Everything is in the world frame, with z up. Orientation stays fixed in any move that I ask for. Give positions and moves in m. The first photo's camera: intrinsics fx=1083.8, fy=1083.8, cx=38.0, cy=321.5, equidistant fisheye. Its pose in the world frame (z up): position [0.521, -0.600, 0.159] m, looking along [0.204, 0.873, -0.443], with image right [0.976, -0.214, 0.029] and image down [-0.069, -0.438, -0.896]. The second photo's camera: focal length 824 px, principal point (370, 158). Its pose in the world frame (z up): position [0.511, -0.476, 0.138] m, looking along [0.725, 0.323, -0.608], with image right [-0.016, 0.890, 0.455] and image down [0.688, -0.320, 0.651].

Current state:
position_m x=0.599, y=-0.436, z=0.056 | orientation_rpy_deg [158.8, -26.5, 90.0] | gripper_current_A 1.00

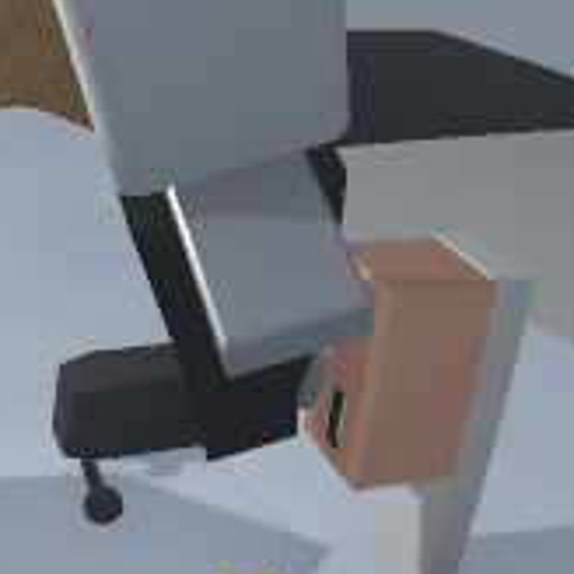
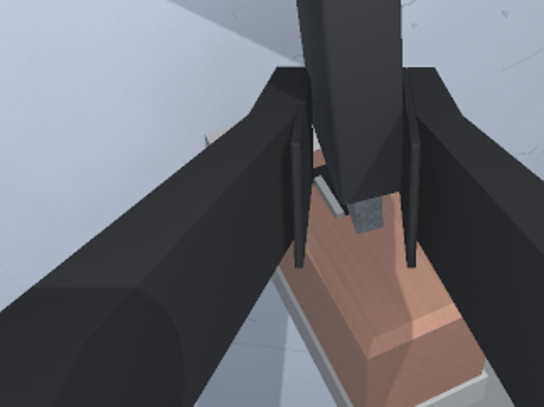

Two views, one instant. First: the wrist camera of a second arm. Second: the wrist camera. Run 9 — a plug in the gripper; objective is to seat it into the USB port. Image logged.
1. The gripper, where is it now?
x=0.599, y=-0.436, z=0.056
